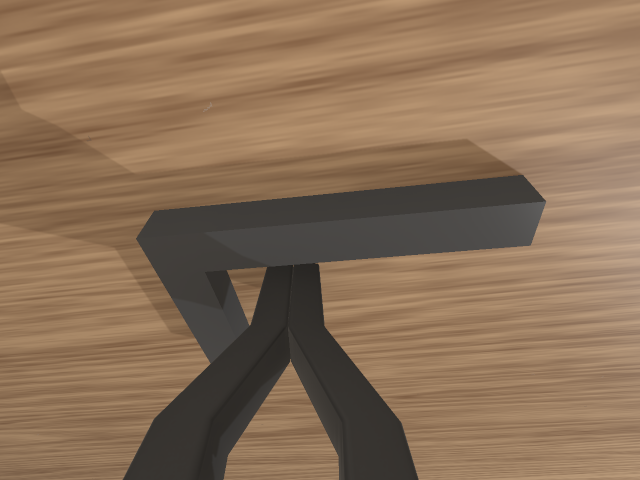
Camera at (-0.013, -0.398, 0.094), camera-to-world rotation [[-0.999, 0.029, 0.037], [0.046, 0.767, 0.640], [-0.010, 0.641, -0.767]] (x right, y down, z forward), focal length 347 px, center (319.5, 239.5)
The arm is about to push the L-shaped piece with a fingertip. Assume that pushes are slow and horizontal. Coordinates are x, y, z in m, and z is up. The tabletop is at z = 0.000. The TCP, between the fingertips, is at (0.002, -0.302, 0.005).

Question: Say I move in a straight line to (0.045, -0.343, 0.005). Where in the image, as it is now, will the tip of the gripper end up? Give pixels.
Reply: (141, 196)

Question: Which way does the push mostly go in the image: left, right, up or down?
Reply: left

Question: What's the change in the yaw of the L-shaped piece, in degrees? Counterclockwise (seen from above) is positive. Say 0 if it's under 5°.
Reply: -19

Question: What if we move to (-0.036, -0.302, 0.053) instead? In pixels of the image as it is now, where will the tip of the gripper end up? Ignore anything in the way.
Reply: (422, 413)

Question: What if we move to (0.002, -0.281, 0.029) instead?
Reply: (295, 373)
